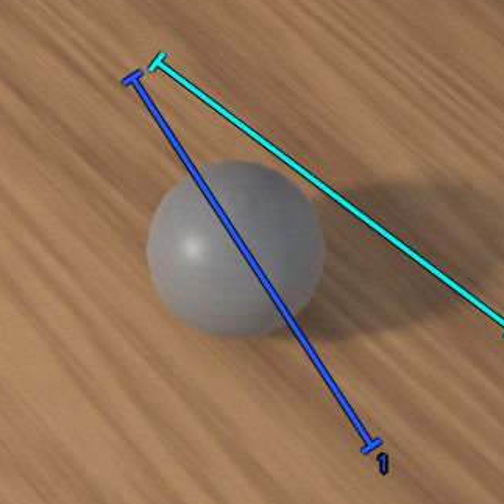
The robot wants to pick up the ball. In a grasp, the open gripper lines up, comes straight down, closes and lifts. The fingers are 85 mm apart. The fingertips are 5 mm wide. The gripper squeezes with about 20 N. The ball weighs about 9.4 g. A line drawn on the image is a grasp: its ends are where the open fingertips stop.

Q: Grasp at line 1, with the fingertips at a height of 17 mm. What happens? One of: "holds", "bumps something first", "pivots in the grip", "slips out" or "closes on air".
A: holds
